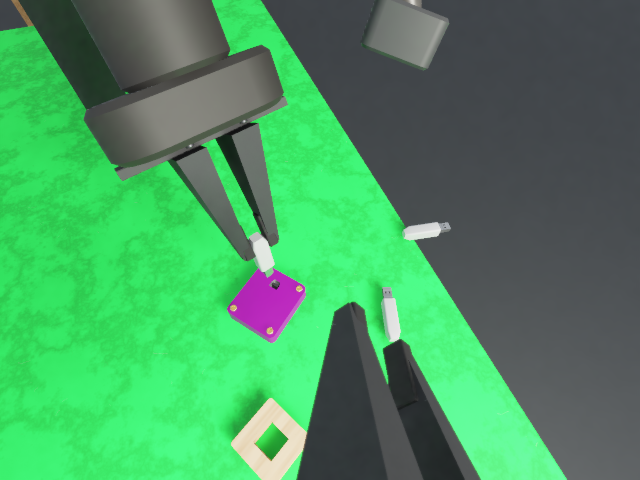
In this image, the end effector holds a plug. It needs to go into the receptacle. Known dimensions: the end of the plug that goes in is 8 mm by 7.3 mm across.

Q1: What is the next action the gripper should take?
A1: Tilt the plug's rear end 4 degrees right and 4 degrees toward the camera, pivoting on its bottom. Turn it 20 degrees counterclockwise, as seen from its rear end. Move the plug 0.0036 m right and 0.0047 m away from the camera. Then slide it straight in.
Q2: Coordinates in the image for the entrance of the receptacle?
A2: x=275, y=284
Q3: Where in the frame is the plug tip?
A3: x=268, y=272
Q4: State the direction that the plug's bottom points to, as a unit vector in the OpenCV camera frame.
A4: [0.09, 0.58, 0.81]
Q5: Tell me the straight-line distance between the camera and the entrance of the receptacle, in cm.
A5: 32.8 cm
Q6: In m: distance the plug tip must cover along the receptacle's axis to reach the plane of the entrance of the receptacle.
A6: 0.0344 m
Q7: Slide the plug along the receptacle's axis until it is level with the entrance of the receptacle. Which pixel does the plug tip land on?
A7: x=272, y=289
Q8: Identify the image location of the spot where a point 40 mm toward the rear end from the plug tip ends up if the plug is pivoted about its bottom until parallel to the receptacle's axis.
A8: x=262, y=246
